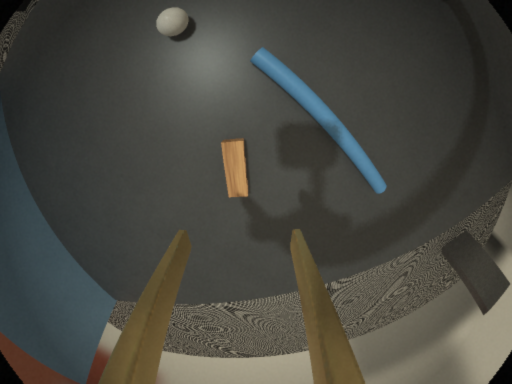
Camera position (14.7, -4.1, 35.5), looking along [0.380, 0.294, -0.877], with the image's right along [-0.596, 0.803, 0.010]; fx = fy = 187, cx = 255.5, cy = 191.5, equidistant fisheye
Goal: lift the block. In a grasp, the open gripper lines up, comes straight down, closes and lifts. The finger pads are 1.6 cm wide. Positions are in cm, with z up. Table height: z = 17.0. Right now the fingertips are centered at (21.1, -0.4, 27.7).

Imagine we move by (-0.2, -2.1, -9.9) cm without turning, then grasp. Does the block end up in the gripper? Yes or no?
Yes
